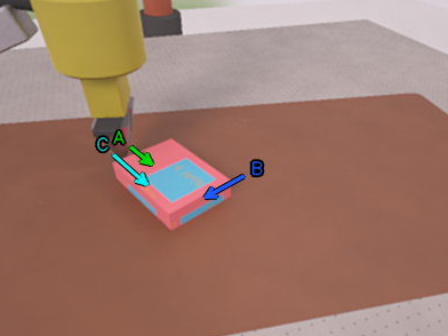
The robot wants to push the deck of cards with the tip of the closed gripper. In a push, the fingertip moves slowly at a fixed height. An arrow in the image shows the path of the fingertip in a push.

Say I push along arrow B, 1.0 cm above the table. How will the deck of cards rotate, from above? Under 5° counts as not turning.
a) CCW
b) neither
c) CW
c
